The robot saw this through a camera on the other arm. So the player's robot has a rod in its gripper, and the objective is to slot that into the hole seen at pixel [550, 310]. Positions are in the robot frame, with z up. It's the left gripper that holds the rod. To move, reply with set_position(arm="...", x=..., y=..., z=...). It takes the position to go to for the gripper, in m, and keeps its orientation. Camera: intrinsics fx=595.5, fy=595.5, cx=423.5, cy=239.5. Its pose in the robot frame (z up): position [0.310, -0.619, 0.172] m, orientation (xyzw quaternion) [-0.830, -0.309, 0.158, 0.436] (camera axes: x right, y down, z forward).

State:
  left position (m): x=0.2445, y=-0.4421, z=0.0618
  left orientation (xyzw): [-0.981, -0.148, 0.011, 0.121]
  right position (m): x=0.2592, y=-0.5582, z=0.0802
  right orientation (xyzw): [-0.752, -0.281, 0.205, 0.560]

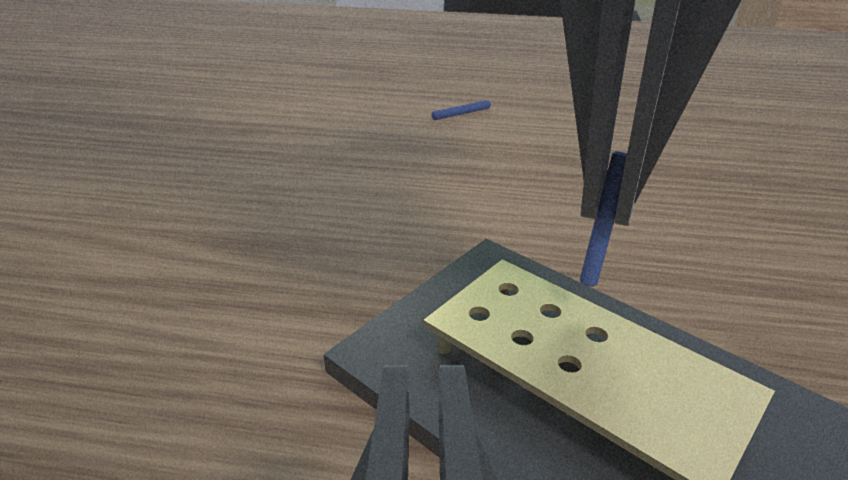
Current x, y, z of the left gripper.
x=0.2445, y=-0.4421, z=0.0618
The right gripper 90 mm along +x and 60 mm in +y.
set_position(arm="right", x=0.3492, y=-0.4982, z=0.0802)
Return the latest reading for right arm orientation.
[-0.752, -0.281, 0.205, 0.560]
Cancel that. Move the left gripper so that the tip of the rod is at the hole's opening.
set_position(arm="left", x=0.2356, y=-0.4497, z=0.0492)
